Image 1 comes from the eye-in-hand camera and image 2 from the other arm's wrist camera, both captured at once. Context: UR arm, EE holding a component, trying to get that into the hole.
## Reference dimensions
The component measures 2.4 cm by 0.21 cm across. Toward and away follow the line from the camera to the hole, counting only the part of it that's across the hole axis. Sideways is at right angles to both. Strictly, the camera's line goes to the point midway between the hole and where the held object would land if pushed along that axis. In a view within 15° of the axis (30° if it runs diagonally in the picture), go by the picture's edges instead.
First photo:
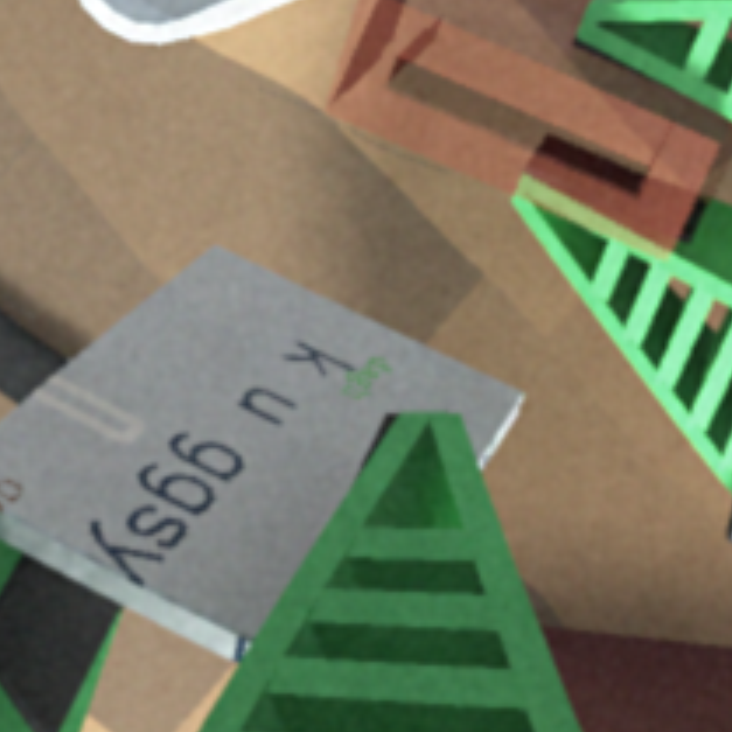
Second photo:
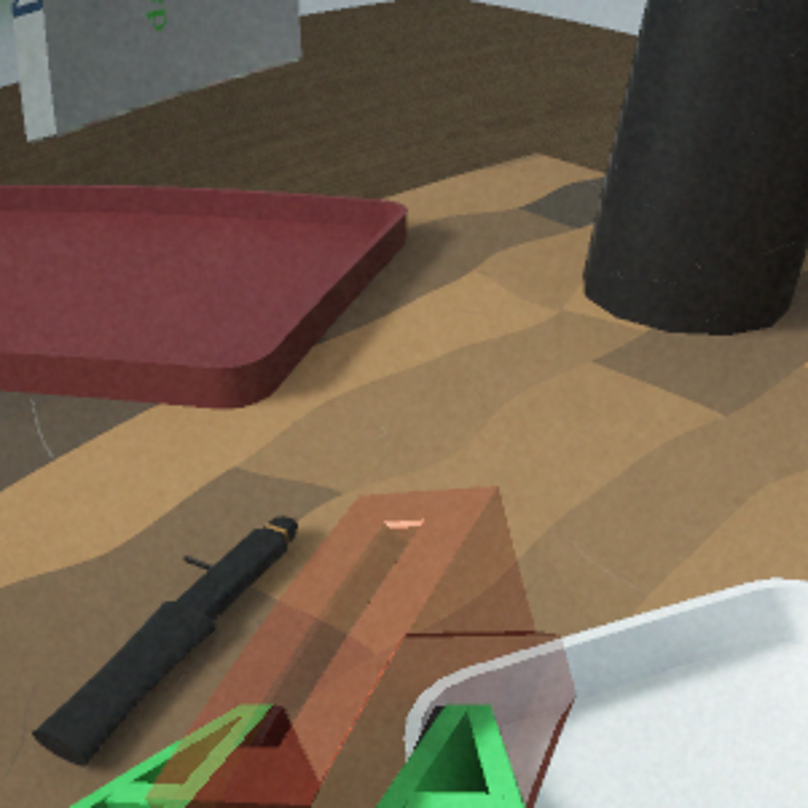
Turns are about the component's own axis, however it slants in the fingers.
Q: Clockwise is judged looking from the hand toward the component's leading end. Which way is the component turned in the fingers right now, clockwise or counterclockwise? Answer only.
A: clockwise
